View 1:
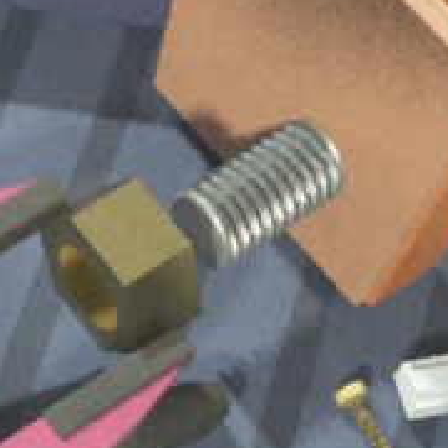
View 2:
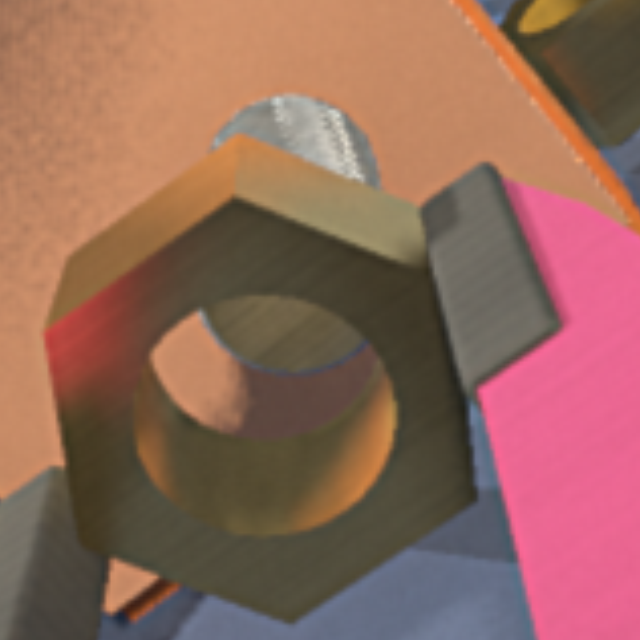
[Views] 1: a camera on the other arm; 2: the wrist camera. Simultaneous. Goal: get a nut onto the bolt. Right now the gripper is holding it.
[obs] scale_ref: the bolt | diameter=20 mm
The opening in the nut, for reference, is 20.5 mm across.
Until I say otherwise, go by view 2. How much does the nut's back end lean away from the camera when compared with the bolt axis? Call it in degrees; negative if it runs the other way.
1
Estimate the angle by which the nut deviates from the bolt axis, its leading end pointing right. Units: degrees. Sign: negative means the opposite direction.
0
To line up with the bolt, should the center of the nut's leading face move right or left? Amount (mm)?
2.6 mm right
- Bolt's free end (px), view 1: (197, 233)
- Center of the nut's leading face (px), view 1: (151, 248)
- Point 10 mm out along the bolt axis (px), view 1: (161, 256)
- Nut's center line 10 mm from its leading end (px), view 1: (114, 271)
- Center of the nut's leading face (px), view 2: (265, 332)
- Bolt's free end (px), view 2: (293, 282)
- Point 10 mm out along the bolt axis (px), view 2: (294, 322)
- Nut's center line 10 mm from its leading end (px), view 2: (264, 380)
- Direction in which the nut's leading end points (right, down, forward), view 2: [-0.02, -0.26, 0.96]
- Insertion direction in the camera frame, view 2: [-0.02, -0.25, 0.97]
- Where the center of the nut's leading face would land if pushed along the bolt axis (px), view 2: (265, 286)
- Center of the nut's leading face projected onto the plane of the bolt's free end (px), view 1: (192, 222)
